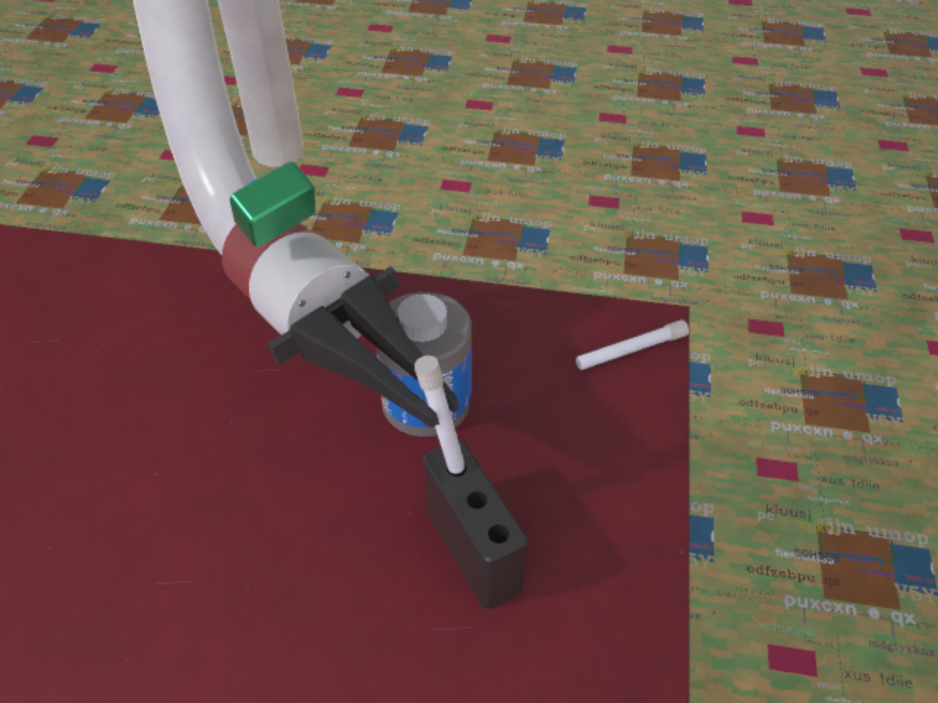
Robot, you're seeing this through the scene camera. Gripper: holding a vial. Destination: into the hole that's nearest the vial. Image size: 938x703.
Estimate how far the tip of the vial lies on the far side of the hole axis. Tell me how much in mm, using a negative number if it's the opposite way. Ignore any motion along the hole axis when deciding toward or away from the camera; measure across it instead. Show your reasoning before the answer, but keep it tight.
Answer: Bottom at x=456, y=467, hole at x=456, y=468
Gap along the axis ≈ 0.9 mm
Pushed straight in, it lands at x=456, y=468
Its miss has a component of 0.0 px further from the camera
Scale that way ≈ 1.37 px/mm
Offset = 0.0 / 1.37 = 0.0 mm
Answer: 0.0
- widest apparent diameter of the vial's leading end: 15 px
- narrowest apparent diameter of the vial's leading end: 12 px
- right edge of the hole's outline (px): x=466, y=467
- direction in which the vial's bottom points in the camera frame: [0.16, 0.68, 0.72]
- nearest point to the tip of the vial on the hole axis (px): x=456, y=467
